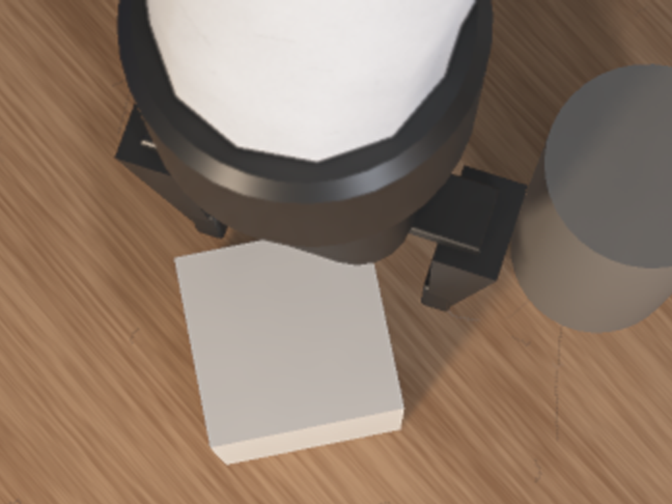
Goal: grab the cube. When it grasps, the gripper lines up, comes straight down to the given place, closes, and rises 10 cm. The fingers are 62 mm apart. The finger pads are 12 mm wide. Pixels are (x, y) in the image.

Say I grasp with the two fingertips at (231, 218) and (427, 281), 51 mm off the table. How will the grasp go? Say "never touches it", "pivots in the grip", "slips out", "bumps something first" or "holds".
slips out
